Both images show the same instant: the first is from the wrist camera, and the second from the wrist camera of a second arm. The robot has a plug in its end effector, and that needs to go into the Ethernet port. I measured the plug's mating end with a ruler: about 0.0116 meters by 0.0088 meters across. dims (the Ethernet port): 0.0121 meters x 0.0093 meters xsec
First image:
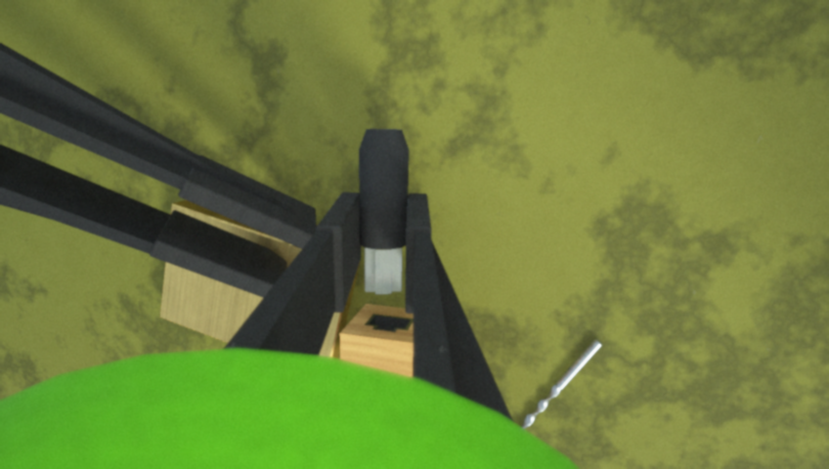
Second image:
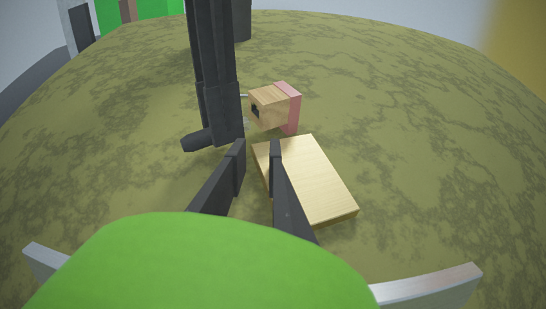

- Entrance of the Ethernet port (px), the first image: [389, 321]
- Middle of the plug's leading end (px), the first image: [383, 288]
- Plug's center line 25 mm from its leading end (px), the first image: [383, 214]
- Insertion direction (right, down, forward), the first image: [-0.02, 0.97, 0.23]
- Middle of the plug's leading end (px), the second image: [247, 123]
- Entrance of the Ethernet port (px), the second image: [255, 111]
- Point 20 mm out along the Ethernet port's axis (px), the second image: [230, 118]
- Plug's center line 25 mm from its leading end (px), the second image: [216, 133]
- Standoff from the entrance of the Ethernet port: 9 mm
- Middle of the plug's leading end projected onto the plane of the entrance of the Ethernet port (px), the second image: [257, 120]
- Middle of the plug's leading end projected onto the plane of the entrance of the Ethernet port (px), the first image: [382, 312]
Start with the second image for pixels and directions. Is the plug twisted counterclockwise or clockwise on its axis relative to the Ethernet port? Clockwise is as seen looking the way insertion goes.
Counterclockwise
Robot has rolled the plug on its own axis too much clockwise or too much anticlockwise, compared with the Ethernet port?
anticlockwise
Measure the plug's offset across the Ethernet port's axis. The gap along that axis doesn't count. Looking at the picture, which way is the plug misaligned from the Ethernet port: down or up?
Down
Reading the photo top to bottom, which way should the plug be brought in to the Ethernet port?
Toward the top
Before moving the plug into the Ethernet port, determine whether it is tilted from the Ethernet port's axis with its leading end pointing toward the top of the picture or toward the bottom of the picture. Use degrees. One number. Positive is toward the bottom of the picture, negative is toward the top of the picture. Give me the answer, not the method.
0
